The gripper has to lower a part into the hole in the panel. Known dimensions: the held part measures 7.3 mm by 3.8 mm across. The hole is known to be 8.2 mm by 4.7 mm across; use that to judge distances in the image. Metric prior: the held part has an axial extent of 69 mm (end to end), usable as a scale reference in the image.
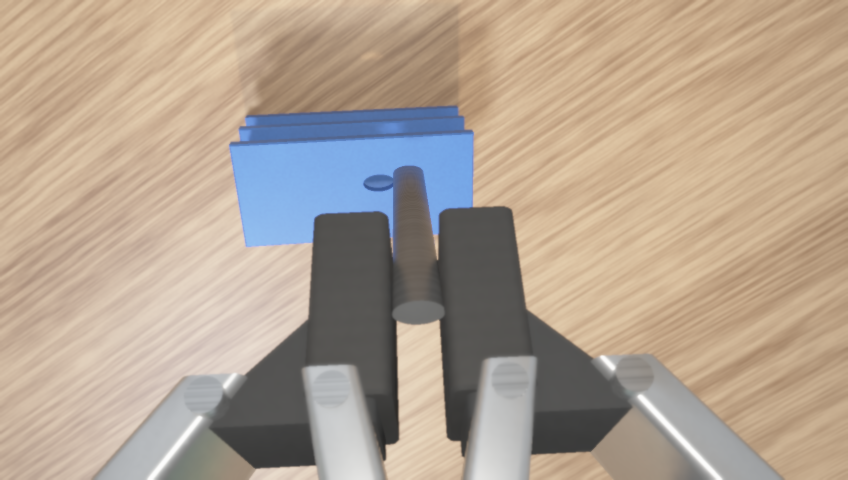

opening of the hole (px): (379, 183)
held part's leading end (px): (408, 172)
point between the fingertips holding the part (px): (415, 254)
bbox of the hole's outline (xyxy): [363, 174, 395, 191]
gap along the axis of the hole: 9.1 mm
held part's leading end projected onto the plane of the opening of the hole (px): (405, 160)
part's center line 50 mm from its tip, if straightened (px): (432, 273)

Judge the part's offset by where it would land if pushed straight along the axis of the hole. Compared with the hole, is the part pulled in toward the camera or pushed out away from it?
Pulled in

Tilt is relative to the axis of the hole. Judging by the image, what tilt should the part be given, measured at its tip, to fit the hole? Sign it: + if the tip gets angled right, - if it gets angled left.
-3°

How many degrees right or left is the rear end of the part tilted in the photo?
3° left.

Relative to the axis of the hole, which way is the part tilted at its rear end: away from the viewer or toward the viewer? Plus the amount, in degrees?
toward, 4 degrees
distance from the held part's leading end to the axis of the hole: 8.9 mm
